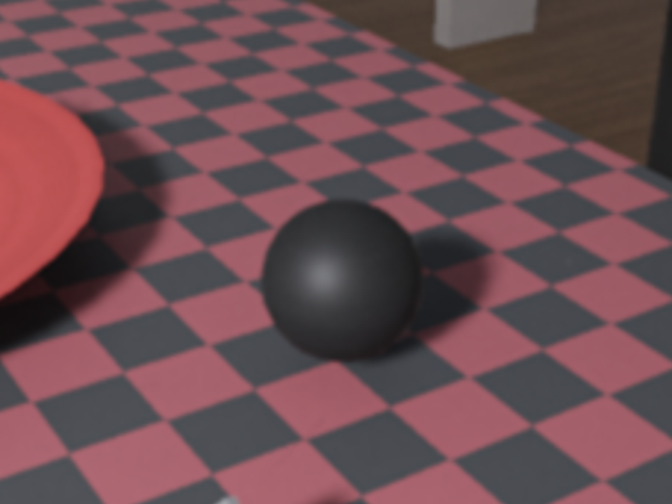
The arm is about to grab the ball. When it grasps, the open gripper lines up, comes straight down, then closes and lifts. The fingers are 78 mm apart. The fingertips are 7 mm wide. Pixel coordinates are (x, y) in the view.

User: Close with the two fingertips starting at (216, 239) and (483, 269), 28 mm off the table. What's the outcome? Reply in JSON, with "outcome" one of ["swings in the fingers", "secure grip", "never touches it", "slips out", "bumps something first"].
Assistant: {"outcome": "secure grip"}
